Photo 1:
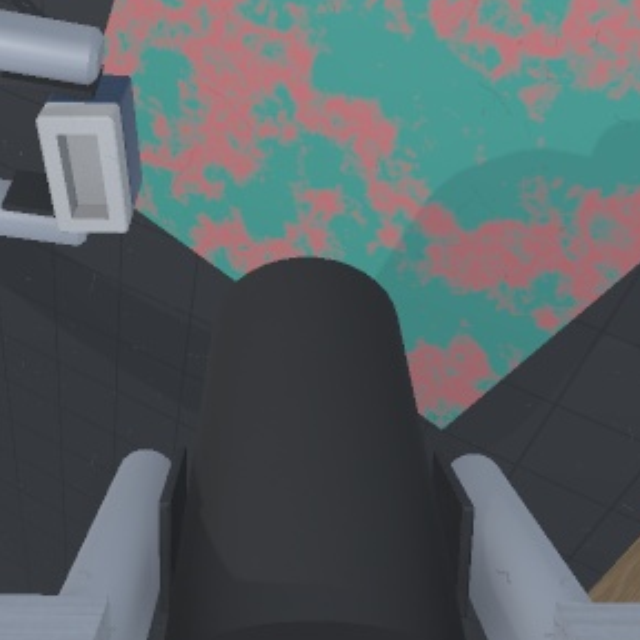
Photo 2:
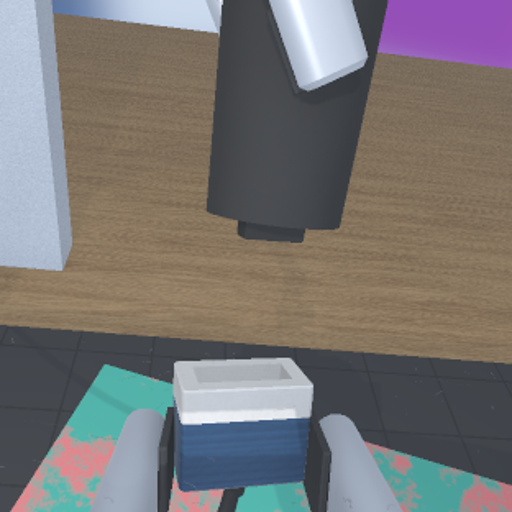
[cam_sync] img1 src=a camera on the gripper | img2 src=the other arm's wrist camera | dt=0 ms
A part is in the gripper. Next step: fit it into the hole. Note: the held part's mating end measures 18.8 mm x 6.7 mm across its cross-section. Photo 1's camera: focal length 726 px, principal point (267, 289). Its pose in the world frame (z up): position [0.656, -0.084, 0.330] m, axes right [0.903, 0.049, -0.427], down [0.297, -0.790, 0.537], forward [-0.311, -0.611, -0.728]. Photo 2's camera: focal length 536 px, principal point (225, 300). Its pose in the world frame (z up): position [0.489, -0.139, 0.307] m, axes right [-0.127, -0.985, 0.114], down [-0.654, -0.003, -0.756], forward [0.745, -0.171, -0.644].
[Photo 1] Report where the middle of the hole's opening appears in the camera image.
(83, 178)
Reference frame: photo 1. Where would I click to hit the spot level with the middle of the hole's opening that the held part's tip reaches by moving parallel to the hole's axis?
(302, 253)
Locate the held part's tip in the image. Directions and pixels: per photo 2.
(269, 239)
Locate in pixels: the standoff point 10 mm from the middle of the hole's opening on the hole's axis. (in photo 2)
(244, 329)
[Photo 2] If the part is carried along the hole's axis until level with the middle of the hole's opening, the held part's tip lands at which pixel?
(264, 308)
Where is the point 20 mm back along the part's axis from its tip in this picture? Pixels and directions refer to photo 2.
(279, 170)
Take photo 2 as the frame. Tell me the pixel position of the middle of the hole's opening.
(241, 372)
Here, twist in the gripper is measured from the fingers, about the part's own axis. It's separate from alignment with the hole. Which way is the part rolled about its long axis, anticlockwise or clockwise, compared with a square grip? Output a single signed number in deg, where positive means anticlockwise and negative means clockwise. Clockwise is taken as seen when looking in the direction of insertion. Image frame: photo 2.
6
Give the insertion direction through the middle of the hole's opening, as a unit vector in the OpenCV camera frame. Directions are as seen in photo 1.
[0.01, -0.61, 0.79]
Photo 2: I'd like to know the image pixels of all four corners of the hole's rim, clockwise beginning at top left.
(192, 366), (280, 363), (292, 379), (198, 382)
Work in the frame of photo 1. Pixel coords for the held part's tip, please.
(305, 312)
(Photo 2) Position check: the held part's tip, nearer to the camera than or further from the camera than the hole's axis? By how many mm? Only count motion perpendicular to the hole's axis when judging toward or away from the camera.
further, 50.9 mm
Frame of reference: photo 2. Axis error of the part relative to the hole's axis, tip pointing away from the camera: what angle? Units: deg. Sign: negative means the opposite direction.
-1
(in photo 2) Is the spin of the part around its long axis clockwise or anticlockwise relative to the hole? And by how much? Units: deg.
anticlockwise, 6°
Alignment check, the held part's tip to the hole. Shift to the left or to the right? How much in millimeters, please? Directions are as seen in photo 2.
left, 4.7 mm
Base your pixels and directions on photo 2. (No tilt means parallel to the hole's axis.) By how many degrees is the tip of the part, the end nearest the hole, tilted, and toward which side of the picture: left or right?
4° to the left
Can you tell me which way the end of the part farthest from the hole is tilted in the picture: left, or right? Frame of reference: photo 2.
Right
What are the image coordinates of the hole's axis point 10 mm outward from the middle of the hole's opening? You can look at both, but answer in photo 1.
(73, 202)
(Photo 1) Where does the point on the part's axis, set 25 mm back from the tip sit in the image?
(307, 407)
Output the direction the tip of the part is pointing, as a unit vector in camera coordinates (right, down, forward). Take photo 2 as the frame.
[-0.12, 0.96, 0.27]
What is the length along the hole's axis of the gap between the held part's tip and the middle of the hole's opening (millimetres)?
21.4 mm
